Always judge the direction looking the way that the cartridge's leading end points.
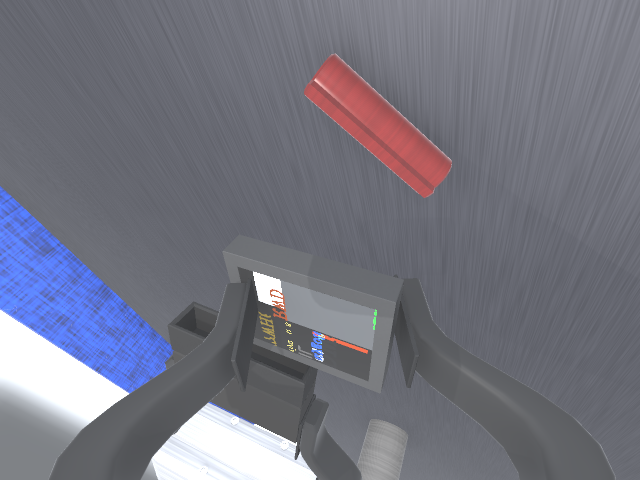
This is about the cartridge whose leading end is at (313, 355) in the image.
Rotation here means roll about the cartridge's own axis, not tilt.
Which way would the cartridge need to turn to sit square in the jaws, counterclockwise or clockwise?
counterclockwise

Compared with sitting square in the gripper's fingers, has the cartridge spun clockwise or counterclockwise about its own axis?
clockwise
